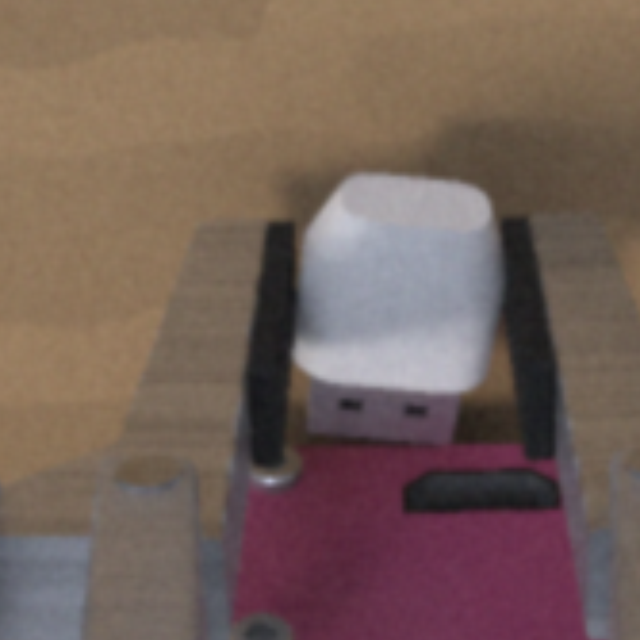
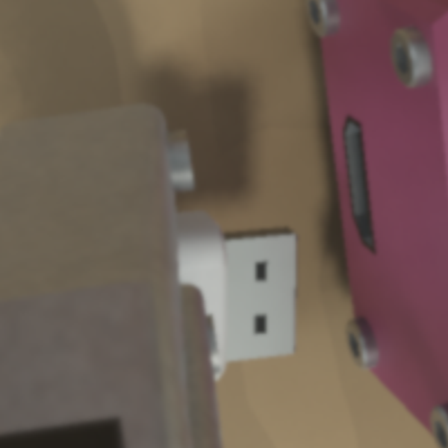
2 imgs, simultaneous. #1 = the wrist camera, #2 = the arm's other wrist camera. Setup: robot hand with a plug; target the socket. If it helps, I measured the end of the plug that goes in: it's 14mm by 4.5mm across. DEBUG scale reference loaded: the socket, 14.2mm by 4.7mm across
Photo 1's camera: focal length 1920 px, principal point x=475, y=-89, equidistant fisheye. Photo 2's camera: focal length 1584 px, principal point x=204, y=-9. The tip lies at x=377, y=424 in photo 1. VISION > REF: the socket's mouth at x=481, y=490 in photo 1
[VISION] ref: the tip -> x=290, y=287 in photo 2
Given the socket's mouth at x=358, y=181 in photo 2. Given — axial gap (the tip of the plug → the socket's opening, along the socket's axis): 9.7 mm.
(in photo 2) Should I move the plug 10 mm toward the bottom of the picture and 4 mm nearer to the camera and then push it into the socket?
Not yet. That move goes the wrong way. Tilt the plug's back end 8 deg toward the bottom of the picture and 3 deg further from the camera, pivoting on its tip. Move the plug 10 mm toward the top of the picture and 4 mm nearer to the camera. Then guide it straight in.
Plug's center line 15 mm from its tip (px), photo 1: x=397, y=306
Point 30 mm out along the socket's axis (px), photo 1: x=484, y=255
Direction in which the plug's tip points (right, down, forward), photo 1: [-0.15, 0.88, 0.44]
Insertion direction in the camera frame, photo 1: [-0.01, 0.89, 0.45]
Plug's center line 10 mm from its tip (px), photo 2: x=205, y=295
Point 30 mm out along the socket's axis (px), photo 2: x=102, y=243
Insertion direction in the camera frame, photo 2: [0.95, -0.19, 0.26]
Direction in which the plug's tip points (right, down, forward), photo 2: [0.96, -0.04, 0.29]
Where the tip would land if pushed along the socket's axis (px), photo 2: x=369, y=266
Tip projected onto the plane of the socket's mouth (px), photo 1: x=380, y=495
